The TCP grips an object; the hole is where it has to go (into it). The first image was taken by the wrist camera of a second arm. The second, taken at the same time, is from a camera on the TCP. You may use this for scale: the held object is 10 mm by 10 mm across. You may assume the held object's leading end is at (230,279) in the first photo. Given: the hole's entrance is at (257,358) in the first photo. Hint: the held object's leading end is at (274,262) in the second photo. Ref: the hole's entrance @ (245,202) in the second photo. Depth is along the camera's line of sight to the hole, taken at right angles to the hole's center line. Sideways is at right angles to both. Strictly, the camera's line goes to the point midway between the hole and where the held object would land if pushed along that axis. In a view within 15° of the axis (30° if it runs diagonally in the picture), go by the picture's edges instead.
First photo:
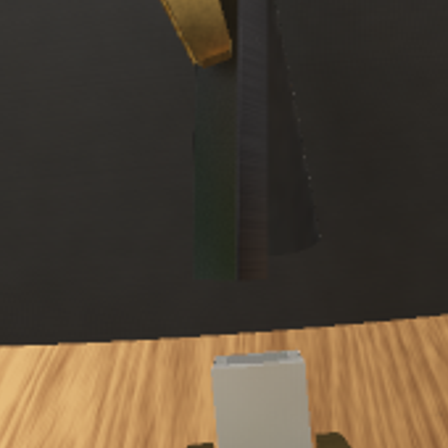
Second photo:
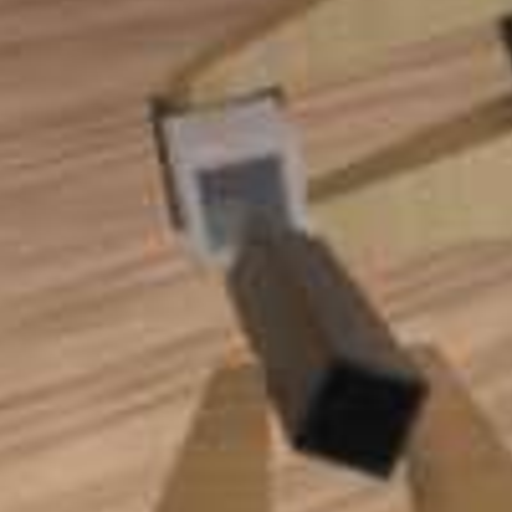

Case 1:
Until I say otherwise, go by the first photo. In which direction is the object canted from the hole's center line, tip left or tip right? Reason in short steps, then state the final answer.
Tip at (230,279)
50 mm back along its center line: (232,9)
If it were straight, that would be at (211,11)
The difference has a component of 21.1 px right
At about 5.32 px/mm, that's 21.1 / 5.32 = 4.0 mm
Its tail end leans asin(4.0 / 50) = 5° that way, so its tip points left
Final answer: Left

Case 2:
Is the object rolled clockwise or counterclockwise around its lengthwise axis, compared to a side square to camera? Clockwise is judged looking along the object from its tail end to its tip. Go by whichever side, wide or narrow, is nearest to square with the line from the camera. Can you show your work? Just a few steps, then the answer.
Across its tip, its midline runs from (208,278) to (254,279)
Square to the camera, that would run from (202,279) to (258,279)
So it's rolled about 35° clockwise
Final answer: Clockwise

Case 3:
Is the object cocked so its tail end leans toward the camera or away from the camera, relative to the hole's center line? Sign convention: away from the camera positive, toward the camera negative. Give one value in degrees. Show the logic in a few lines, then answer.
If it were straight, the object would be seen about 89° from end-on
It's seen about 88° from end-on
Its tail end leans 89 - 88 = 1° toward the camera, so its tip points away from the camera
Final answer: -1

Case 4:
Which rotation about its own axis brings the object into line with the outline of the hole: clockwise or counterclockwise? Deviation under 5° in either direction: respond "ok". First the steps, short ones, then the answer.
Across its tip, its midline runs from (208,278) to (254,279)
Matched to the hole, that would run from (202,279) to (258,279)
So it's rolled about 33° clockwise
Final answer: Counterclockwise

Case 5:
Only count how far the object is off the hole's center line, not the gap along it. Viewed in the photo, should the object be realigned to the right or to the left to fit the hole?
Right

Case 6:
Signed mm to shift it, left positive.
-3.6 mm

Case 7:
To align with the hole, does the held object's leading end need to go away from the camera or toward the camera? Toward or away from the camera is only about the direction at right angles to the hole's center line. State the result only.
Away

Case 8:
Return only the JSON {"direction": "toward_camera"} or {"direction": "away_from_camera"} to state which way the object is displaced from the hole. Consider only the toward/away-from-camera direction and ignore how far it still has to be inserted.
{"direction": "toward_camera"}

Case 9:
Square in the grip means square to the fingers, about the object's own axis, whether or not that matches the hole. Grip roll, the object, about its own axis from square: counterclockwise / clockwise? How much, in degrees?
28° clockwise
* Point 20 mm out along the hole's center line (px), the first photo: (248,248)
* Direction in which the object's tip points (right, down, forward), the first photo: [0.00, 1.00, -0.09]
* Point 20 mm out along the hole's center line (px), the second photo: (265,251)
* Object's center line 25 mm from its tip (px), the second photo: (306,320)
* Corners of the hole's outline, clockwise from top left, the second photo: (194,170), (280,152), (295,234), (210,251)
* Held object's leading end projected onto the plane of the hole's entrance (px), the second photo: (259,226)
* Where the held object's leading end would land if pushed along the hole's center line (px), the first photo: (237,360)
